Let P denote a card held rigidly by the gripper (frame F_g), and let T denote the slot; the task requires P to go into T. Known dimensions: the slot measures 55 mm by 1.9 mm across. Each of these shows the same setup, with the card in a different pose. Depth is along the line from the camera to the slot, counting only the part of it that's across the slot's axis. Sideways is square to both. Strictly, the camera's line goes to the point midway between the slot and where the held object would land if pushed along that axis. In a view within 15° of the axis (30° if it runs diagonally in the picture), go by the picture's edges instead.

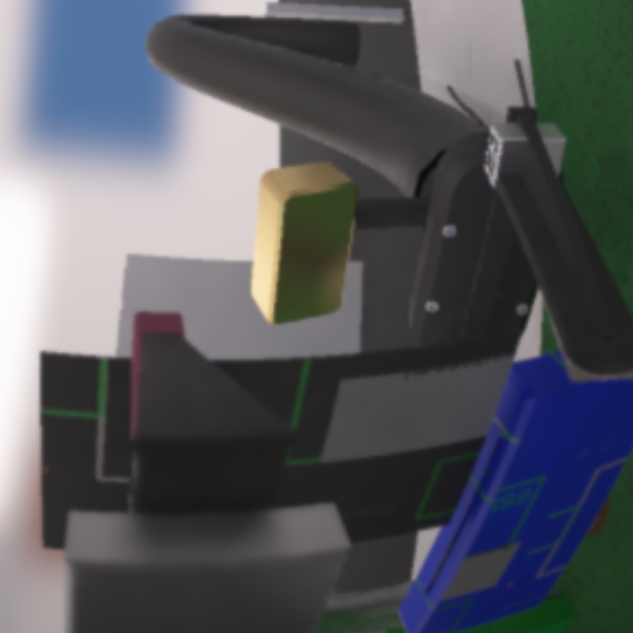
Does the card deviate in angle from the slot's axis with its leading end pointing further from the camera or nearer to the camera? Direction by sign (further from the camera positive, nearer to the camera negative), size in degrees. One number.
0
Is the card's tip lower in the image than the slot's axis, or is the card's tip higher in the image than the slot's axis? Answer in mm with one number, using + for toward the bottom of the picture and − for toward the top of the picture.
-18.6
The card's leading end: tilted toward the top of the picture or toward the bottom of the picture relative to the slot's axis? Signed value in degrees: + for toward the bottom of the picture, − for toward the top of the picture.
0
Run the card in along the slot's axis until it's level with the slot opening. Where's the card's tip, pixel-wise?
(491, 437)

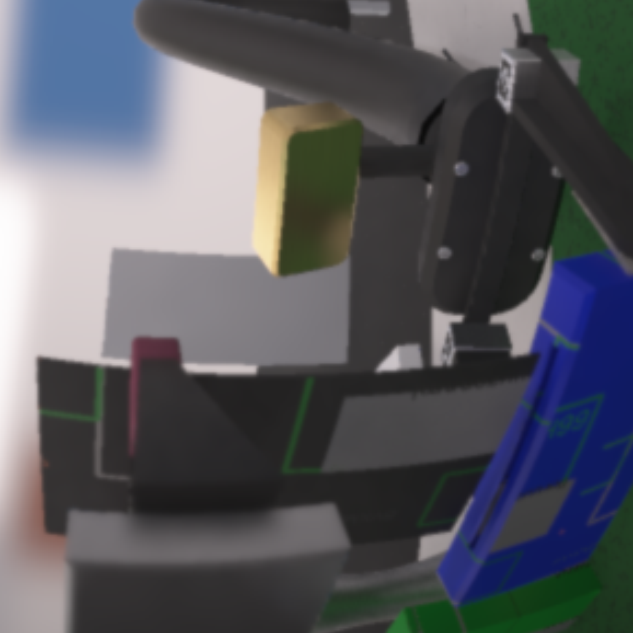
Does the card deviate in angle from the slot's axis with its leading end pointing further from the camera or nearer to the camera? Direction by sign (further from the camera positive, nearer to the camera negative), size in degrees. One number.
-4
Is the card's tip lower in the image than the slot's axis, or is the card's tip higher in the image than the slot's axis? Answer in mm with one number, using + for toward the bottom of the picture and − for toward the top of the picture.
-2.3
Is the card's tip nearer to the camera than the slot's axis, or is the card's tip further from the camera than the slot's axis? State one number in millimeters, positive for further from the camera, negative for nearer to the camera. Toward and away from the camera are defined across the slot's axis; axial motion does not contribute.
2.1
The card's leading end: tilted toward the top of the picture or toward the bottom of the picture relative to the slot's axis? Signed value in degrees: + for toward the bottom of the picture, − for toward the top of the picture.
4
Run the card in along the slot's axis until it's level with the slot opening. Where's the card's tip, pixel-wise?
(504, 451)
